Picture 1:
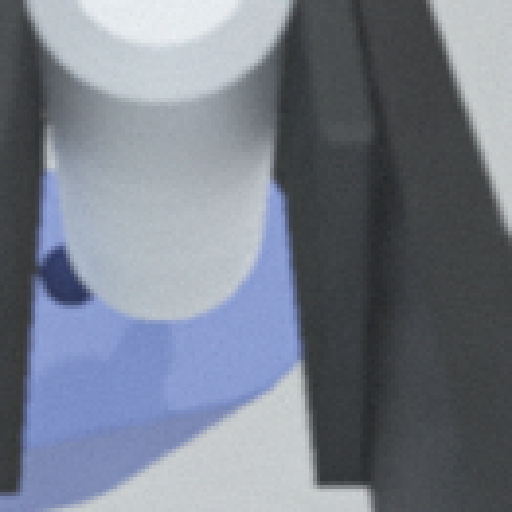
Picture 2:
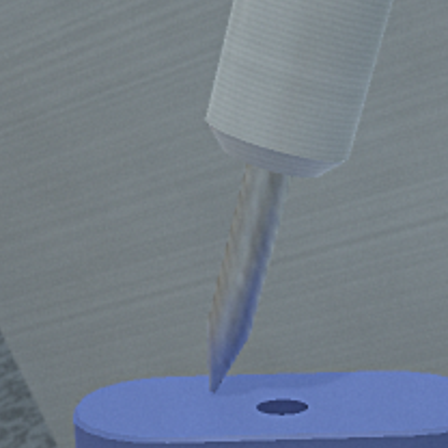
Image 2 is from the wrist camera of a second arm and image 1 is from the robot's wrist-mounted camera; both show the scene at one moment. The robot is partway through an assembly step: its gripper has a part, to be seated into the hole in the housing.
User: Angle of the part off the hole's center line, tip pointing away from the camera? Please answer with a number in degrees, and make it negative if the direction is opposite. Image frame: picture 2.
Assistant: 4
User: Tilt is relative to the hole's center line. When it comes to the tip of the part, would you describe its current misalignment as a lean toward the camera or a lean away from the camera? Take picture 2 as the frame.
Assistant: Away
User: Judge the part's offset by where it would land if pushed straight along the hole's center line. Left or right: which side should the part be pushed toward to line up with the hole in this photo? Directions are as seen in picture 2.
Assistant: right
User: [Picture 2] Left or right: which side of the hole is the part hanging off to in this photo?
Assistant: left
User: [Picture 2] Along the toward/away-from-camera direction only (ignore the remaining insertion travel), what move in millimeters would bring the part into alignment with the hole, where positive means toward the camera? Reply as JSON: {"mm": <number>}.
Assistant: {"mm": 3.7}
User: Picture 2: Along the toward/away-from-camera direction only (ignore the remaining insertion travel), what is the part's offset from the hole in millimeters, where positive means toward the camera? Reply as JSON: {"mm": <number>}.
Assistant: {"mm": -3.7}
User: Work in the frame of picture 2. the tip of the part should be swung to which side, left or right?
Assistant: right
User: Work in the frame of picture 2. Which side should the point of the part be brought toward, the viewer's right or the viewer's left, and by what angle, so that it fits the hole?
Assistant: The viewer's right, 15°
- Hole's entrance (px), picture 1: (70, 275)
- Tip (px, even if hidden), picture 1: (165, 311)
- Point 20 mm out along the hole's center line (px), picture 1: (144, 200)
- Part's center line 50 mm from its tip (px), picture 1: (161, 81)
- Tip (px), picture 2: (212, 390)
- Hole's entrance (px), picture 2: (282, 407)
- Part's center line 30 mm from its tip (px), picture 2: (299, 54)
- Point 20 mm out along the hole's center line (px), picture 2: (279, 175)
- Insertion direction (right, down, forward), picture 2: [0.01, 0.94, 0.34]
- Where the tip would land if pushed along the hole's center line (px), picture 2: (212, 396)
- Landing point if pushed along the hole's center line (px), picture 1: (163, 312)
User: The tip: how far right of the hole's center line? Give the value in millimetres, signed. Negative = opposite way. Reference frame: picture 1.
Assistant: 6.8
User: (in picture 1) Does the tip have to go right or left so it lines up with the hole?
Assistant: Left
